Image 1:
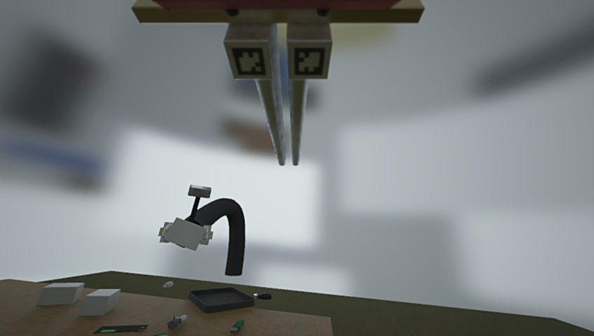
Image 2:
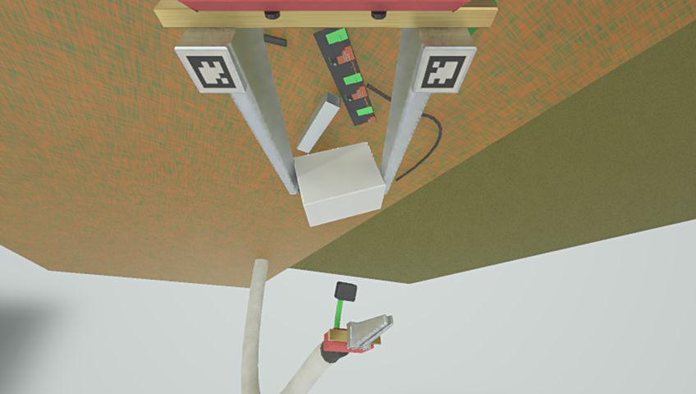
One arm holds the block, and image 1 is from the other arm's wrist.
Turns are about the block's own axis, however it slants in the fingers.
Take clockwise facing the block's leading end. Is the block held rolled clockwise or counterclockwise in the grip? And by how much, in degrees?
Clockwise, 16°
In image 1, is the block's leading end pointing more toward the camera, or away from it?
Toward
